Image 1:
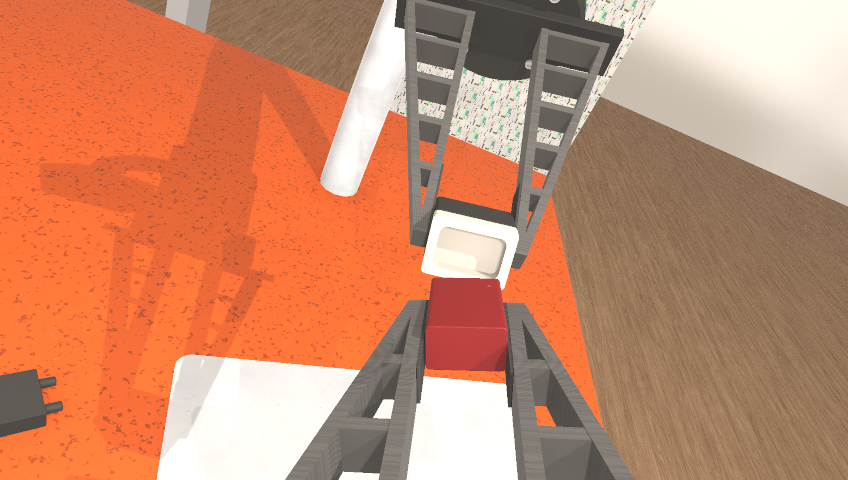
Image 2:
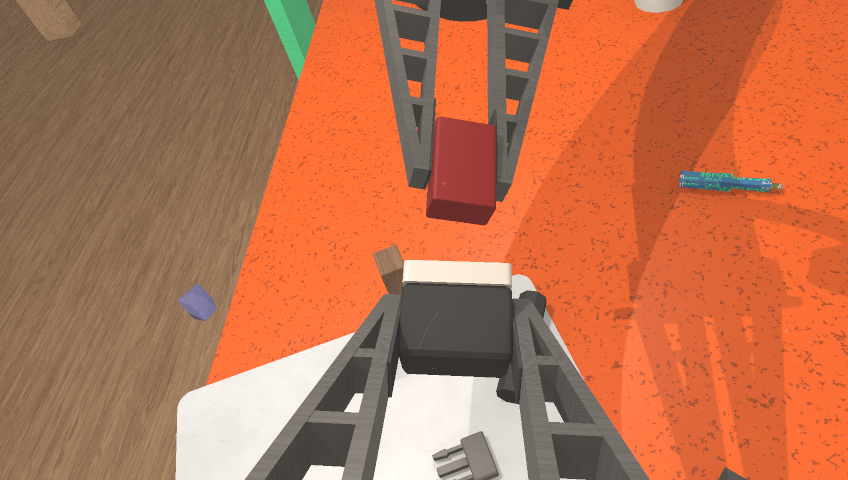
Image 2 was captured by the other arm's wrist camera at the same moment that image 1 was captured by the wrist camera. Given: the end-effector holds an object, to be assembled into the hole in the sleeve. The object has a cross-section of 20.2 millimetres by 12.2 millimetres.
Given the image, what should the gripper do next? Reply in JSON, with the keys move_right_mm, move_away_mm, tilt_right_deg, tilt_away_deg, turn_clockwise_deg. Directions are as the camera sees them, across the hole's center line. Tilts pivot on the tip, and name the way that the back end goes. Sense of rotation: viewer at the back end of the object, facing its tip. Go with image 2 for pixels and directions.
{"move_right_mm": -0.4, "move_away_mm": -5.2, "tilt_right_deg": 0, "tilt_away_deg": 0, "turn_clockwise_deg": 13}
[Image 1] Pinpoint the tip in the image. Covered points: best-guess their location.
(465, 296)
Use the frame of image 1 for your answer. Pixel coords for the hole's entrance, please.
(469, 253)
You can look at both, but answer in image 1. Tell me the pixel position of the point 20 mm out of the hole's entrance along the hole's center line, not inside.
(470, 275)
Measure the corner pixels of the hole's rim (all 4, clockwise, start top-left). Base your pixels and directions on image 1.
(441, 225), (508, 240), (496, 280), (431, 265)
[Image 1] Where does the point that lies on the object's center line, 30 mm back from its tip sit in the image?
(466, 346)
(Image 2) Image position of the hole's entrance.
(457, 277)
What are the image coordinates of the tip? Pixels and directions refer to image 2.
(460, 212)
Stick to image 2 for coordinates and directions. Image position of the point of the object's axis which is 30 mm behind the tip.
(462, 135)
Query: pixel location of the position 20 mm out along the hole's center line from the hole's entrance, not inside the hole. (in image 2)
(459, 216)
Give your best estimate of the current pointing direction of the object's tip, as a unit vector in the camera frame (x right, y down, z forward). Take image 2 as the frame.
[-0.05, 0.89, -0.45]
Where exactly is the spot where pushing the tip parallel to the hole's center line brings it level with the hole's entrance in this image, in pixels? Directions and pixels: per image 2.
(458, 284)
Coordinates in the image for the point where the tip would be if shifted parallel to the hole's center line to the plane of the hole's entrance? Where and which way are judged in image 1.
(464, 267)
